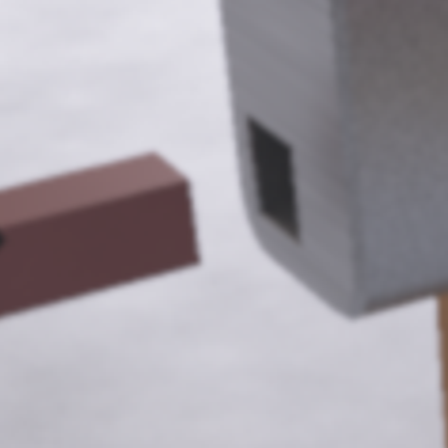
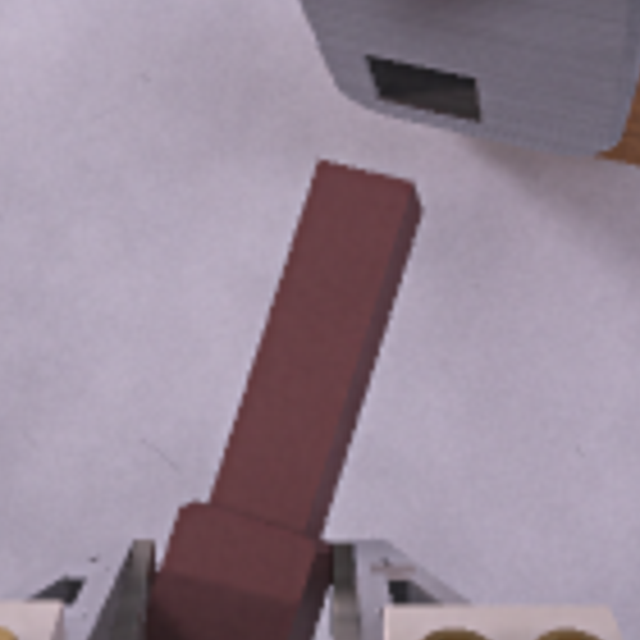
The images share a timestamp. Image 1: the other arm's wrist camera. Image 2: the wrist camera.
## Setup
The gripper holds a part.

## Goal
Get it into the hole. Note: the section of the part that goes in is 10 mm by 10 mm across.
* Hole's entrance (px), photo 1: (273, 181)
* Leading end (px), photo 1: (178, 207)
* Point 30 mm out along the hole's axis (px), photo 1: (21, 245)
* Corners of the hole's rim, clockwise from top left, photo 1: (247, 116), (290, 148), (300, 246), (257, 212)
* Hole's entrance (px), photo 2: (423, 89)
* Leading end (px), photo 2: (372, 185)
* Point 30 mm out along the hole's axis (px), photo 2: (337, 364)
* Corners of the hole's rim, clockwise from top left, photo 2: (363, 55), (474, 79), (479, 122), (378, 99)
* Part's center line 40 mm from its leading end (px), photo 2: (255, 555)
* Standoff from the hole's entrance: 11 mm
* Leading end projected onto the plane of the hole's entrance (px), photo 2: (402, 89)
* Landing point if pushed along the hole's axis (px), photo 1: (266, 185)
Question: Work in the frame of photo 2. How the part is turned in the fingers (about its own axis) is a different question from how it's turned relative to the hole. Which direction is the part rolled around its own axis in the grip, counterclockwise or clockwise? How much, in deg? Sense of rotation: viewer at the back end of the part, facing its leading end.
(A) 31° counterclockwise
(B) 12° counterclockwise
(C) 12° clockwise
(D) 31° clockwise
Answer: B
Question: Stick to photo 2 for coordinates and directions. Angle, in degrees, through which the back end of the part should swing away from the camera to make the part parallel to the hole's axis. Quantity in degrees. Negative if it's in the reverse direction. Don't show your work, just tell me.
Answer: 0
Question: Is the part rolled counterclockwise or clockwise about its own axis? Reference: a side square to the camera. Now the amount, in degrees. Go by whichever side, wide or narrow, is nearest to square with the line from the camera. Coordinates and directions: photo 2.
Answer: Counterclockwise, 13°
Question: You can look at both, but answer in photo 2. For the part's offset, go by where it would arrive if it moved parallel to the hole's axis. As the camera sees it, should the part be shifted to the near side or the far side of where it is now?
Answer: the near side
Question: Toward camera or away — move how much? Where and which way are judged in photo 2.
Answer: 2 mm toward the camera.
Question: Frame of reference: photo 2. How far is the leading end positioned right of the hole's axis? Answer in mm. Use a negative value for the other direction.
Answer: -2
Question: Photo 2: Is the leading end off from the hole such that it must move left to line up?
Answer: No
